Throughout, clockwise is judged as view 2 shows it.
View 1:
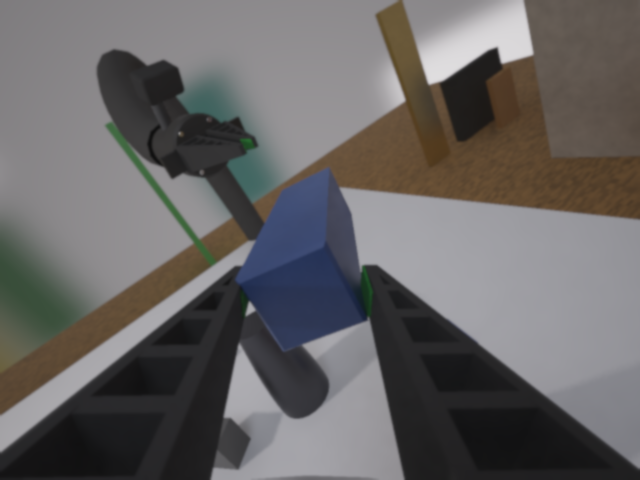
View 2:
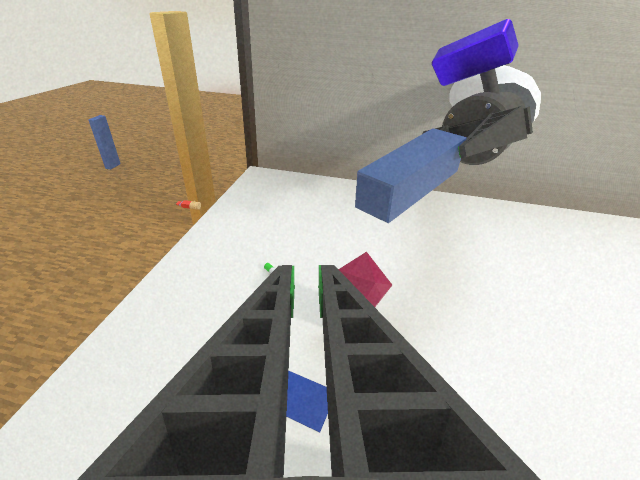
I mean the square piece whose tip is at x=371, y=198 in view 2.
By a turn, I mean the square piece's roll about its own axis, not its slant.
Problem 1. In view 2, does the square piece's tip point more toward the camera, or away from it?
Toward
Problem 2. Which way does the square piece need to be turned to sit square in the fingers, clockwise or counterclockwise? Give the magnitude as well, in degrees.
Counterclockwise, 27°
